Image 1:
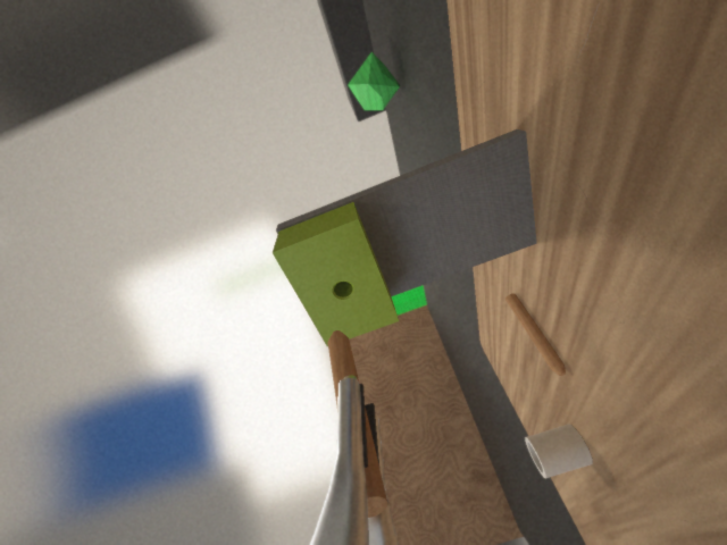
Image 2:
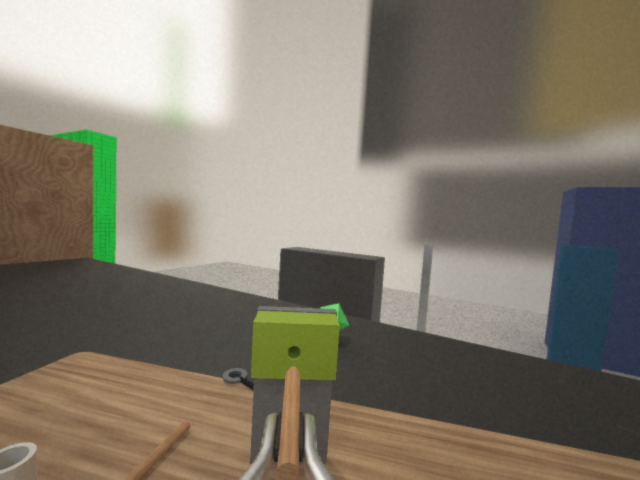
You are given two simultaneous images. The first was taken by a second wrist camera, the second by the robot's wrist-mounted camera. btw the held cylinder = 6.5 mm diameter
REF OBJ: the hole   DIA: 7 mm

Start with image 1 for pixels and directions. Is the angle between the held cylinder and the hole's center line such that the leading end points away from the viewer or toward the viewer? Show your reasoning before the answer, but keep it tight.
If it were straight, the held cylinder would be seen about 40° from end-on
It's seen about 39° from end-on
Its back end leans 40 - 39 = 1° toward the viewer, so its leading end points away from the viewer
Final answer: Away
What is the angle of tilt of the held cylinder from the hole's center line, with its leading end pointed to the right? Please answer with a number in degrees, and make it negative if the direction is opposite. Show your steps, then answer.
Leading end at (337, 334)
30 mm back along its center line: (352, 415)
If it were straight, that would be at (341, 420)
The difference has a component of 11.1 px to the right
At about 4.38 px/mm, that's 11.1 / 4.38 = 2.5 mm
Its back end leans asin(2.5 / 30) = 5° that way, so its leading end points to the left
Final answer: -5
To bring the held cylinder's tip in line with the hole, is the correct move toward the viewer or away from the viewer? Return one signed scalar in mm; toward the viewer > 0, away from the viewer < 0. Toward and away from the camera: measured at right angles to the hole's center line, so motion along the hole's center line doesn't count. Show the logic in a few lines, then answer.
Image 1: leading end at (337, 334), hole at (343, 290)
Image 2: leading end at (293, 369), hole at (294, 352)
Let g be the gap along the axis, d the offset away from image 1's camera, and s the offset to the right in image 1
s ≈ -3.2 mm
In image 1 it looks 13.4 mm out along the axis: 0.54 g + 0.84 d + 0.02 s = 13.4
In image 2 it looks 7.1 mm out along the axis: 0.44 g - 0.29 d + 0.85 s = 7.1
Solving: g = 23.1 mm, d = 1.2 mm
Final answer: 1.2
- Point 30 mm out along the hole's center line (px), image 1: (348, 346)
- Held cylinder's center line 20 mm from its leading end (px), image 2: (291, 400)
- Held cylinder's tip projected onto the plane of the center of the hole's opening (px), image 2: (294, 347)
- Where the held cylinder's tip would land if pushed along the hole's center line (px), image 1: (334, 293)
